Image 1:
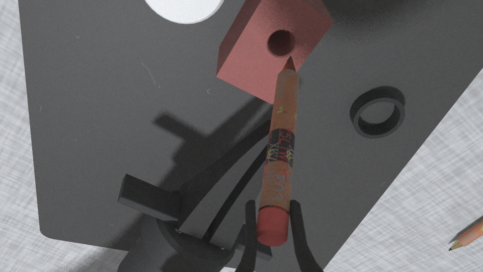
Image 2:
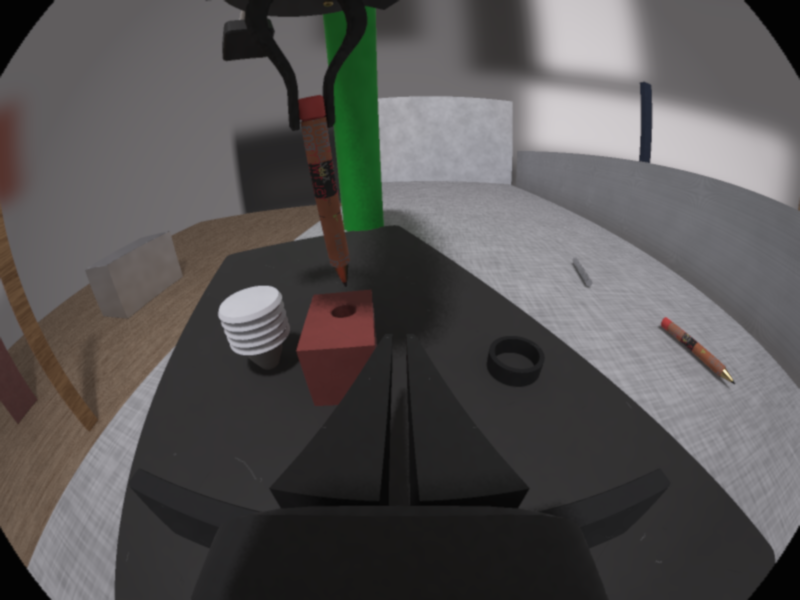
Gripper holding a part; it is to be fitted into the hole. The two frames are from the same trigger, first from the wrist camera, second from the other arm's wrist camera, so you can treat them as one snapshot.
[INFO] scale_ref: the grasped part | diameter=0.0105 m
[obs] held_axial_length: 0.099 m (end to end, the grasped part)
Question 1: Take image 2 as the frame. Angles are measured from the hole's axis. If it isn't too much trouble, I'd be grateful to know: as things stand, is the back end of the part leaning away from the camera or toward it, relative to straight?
Toward

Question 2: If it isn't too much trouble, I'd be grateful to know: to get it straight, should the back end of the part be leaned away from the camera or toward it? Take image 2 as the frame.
Away

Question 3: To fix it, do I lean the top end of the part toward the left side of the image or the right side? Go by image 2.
Right side

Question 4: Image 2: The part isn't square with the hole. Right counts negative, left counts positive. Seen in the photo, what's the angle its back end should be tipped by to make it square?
-4°

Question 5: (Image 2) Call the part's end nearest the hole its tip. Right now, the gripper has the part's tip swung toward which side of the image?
Right

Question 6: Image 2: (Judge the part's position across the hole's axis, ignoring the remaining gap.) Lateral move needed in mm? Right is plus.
-3 mm

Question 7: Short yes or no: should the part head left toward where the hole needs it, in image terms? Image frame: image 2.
Yes

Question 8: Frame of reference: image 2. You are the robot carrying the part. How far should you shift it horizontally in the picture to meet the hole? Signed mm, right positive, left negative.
-3 mm
